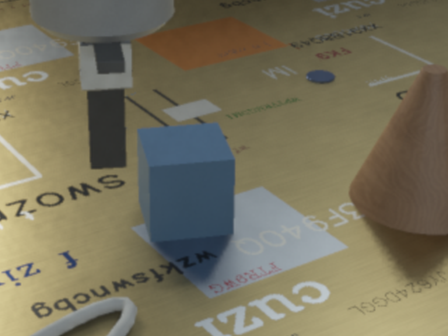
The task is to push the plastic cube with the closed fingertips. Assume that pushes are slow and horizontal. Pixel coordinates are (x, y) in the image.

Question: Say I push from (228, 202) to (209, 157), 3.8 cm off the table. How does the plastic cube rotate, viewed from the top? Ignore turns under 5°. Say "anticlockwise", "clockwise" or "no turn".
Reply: anticlockwise
